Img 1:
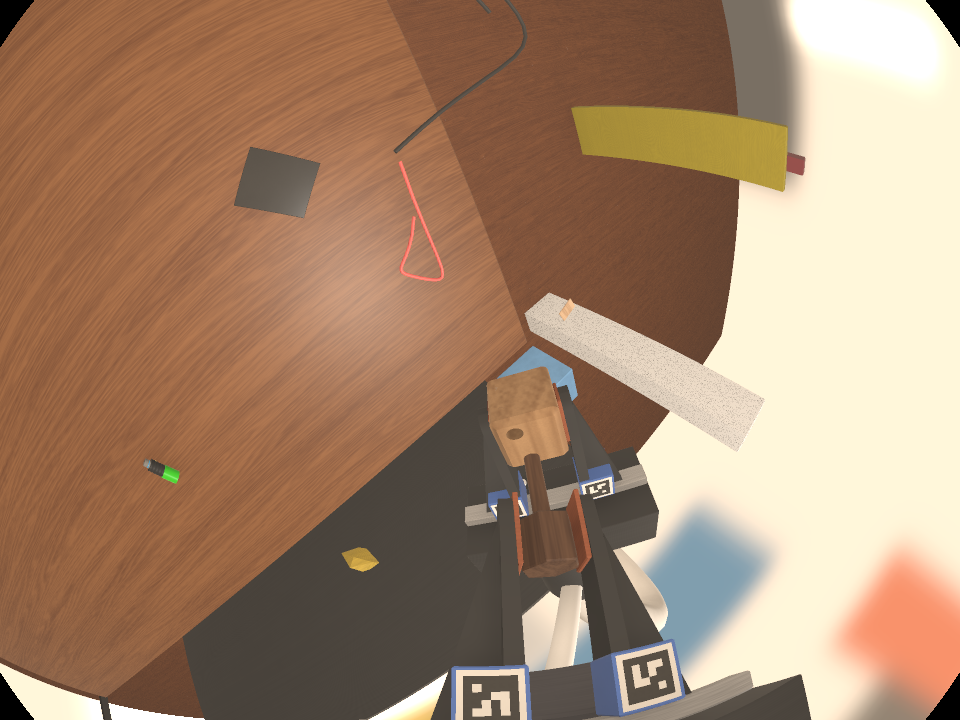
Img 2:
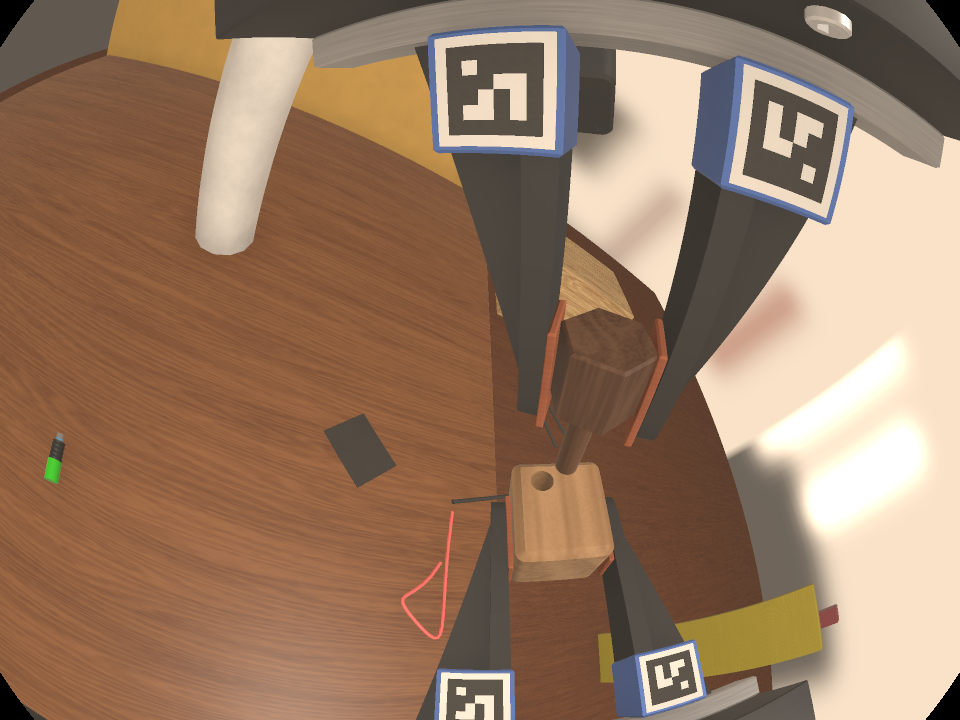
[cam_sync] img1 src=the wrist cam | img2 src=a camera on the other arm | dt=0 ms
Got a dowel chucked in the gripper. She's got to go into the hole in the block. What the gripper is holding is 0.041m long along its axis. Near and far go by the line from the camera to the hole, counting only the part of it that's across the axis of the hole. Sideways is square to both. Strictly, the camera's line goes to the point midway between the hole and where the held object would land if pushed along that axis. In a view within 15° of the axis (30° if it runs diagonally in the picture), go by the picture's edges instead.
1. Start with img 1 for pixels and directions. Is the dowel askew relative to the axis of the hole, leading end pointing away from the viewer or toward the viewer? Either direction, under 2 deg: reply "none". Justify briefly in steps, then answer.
If it were straight, the dowel would be seen about 54° from end-on
It's seen about 55° from end-on
Its tail end leans 55 - 54 = 1° away from the viewer, so its leading end points toward the viewer
=> none

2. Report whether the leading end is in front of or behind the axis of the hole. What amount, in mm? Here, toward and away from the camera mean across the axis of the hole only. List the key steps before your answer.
Img 1: leading end at [531, 458], hole at [514, 434]
Img 2: leading end at [566, 465], hole at [542, 480]
Let g be the gap along the axis, d the offset away from img 1's camera, and s the offset to the right in img 1
s ≈ 4.7 mm
In img 1 it looks 9.2 mm out along the axis: 0.76 g + 0.65 d - 0.02 s = 9.2
In img 2 it looks 5.3 mm out along the axis: 0.51 g - 0.85 d + 0.15 s = 5.3
Solving: g = 11.1 mm, d = 1.3 mm
=> Behind, 1.3 mm
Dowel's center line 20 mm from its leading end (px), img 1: [540, 507]
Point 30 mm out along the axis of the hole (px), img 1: [524, 504]
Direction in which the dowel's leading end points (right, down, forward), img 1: [-0.06, -0.62, 0.78]
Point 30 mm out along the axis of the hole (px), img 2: [560, 411]
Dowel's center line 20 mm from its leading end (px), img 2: [584, 415]
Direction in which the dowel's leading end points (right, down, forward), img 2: [-0.01, 0.74, 0.68]
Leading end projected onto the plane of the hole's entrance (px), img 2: [558, 486]
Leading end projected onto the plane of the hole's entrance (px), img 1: [527, 434]
